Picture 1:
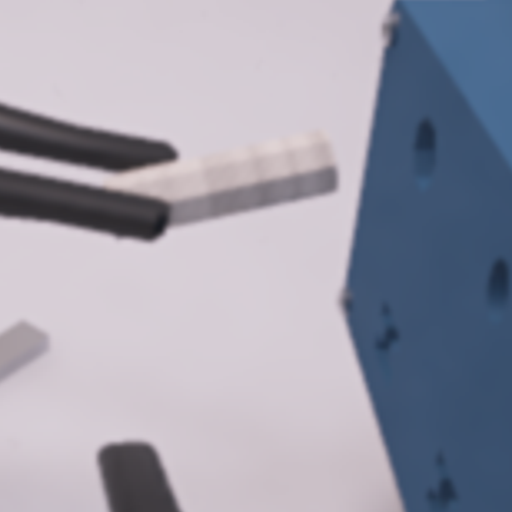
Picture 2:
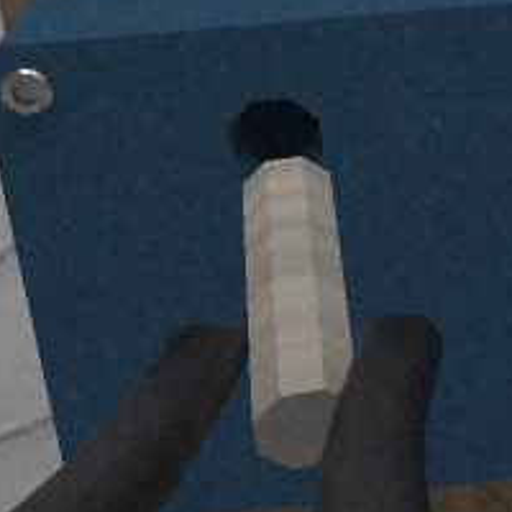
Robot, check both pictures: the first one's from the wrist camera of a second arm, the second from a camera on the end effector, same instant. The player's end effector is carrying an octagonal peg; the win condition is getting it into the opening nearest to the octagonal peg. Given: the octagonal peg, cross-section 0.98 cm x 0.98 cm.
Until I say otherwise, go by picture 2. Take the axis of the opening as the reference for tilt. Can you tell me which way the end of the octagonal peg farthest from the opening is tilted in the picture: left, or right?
Right
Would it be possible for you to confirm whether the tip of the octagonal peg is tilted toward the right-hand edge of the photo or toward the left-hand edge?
It is tilted toward the left-hand edge.
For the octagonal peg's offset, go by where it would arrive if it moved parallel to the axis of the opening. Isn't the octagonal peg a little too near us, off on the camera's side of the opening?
Yes
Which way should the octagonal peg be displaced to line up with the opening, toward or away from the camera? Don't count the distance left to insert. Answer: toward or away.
away
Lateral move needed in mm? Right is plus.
-2.4 mm
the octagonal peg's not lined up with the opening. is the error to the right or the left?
to the right
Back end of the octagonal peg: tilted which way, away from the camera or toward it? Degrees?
Away from the camera, 10.5°
